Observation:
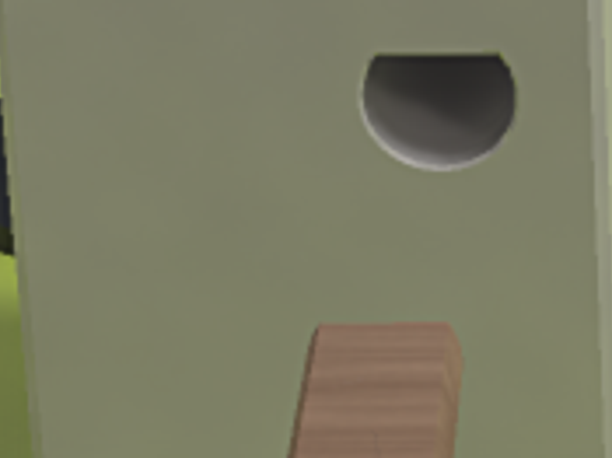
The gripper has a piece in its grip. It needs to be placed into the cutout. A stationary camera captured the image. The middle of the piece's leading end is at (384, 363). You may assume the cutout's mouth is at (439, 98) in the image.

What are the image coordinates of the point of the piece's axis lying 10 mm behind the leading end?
(374, 430)
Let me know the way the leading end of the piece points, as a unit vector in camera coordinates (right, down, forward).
[-0.06, -0.25, 0.97]
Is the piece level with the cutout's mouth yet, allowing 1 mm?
no
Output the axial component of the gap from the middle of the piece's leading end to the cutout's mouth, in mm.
35.8 mm
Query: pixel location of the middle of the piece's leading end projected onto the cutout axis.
(384, 345)
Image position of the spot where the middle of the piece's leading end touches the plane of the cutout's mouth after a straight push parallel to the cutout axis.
(439, 115)
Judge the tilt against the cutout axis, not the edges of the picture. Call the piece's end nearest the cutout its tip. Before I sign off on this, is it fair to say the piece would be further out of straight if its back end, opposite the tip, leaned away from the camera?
No
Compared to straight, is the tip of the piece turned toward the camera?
No
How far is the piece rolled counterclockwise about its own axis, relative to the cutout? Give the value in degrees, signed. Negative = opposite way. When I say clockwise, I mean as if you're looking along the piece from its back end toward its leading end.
-1
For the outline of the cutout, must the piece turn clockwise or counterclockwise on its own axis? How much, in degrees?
counterclockwise, 1 deg
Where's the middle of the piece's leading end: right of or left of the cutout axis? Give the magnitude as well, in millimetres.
right, 0.3 mm
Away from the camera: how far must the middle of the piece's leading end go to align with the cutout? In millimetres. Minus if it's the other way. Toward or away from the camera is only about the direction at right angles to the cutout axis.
-1.3
